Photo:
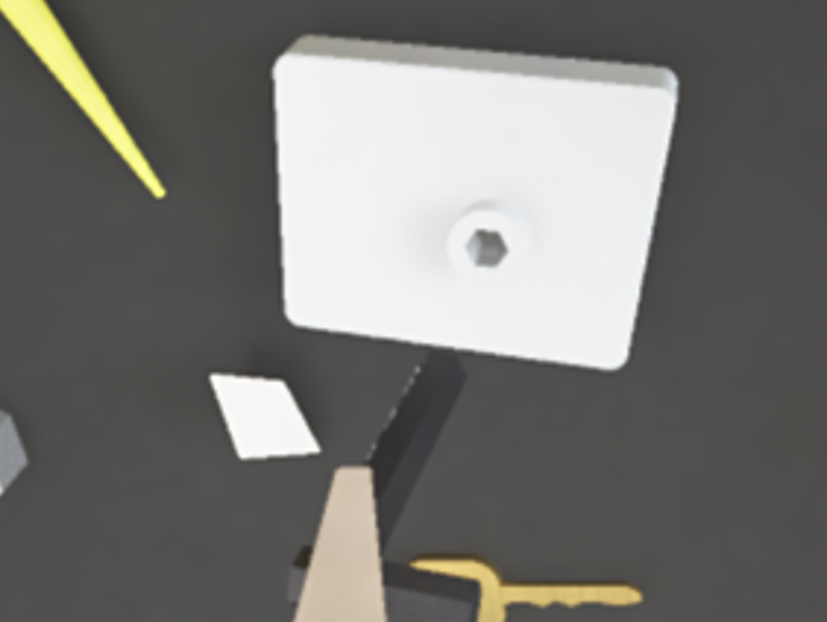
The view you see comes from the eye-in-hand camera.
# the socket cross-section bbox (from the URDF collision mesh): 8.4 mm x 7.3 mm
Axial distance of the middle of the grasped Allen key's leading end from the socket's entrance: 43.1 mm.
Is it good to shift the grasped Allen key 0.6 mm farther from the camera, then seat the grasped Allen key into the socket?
Not yet. Swing the grasped Allen key's rear end 4° right, pivoting on its tip. Turn it 3° clockwise, as seen from its rear end. Then make that move, and slide it straight in.
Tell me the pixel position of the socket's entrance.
[486, 248]
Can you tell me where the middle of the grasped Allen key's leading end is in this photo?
[443, 371]
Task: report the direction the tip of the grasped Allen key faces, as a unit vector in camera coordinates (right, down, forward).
[0.31, -0.61, 0.73]
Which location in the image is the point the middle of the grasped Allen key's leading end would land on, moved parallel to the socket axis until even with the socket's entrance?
[490, 246]
